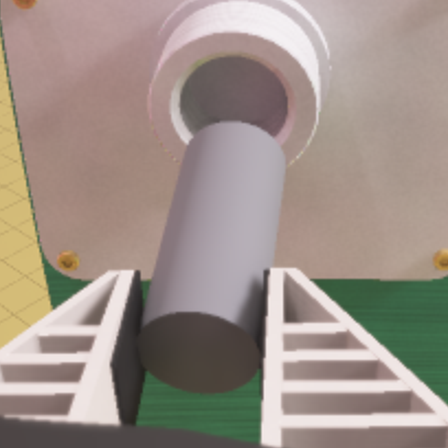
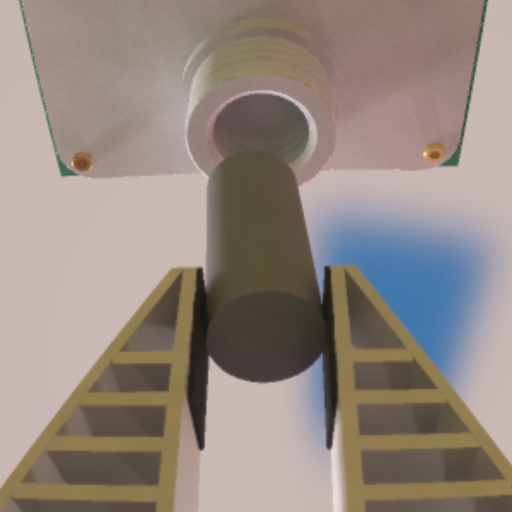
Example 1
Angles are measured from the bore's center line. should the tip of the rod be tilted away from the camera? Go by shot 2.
no
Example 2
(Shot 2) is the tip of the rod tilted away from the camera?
yes
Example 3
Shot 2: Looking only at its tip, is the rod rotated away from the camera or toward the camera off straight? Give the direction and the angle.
Away from the camera, 9°
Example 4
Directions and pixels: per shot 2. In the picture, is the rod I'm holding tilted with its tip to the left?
Yes
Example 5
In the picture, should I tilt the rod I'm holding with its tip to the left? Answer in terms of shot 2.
No
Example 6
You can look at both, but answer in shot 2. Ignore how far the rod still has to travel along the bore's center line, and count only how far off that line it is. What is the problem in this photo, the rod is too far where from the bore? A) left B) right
A
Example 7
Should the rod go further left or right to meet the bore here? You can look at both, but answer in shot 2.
right
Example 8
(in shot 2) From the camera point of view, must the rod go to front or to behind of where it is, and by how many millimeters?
To behind, 1 mm
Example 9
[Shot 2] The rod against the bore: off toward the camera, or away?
toward the camera
